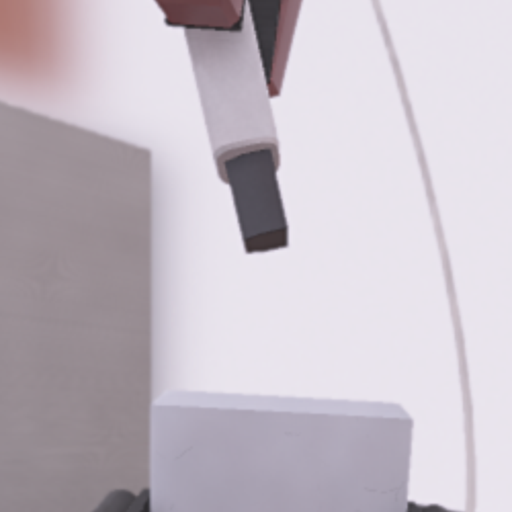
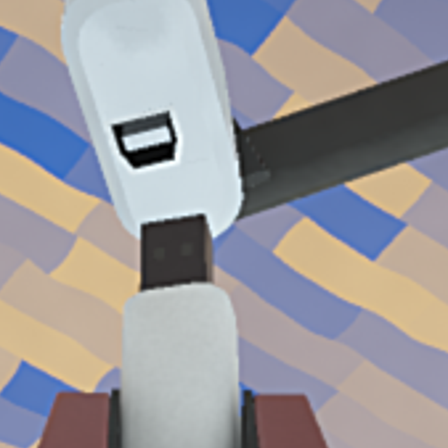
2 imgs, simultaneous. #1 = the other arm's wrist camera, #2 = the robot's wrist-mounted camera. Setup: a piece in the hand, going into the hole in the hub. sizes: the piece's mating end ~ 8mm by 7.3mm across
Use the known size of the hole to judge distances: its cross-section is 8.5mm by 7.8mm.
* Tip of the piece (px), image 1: [266, 243]
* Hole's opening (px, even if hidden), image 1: [273, 397]
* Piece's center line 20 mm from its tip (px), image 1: [236, 111]
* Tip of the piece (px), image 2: [179, 235]
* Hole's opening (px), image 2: [147, 141]
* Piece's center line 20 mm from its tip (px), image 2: [180, 367]
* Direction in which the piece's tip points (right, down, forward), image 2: [0.00, -0.71, 0.70]
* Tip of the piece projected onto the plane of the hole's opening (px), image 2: [174, 147]
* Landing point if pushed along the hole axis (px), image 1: [261, 396]
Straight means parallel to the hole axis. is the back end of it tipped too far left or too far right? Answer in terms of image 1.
left
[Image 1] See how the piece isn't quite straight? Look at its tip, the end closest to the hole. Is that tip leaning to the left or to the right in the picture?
Right
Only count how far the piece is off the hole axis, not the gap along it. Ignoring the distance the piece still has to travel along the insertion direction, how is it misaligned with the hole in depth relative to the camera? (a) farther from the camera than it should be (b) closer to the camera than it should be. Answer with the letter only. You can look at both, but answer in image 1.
b
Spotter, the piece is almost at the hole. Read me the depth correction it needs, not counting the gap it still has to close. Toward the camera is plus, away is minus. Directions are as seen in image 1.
-3.5 mm
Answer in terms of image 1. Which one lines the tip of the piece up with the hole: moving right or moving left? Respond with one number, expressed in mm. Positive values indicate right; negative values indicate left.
2.0
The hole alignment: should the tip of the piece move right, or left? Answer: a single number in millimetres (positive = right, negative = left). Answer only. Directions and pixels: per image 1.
2.0
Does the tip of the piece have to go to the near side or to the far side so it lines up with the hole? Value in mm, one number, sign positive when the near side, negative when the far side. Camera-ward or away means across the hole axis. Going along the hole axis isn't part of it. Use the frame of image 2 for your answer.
1.1
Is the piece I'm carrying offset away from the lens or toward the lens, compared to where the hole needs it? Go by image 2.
It's offset away from the lens.
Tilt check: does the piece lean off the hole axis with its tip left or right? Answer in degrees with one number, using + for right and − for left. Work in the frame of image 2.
2
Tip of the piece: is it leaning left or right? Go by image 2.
Right.
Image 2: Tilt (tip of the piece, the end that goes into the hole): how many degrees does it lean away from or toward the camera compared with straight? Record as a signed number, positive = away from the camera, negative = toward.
-16°
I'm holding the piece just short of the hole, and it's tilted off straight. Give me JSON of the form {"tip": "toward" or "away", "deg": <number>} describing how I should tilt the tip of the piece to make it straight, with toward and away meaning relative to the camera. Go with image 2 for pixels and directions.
{"tip": "away", "deg": 16}
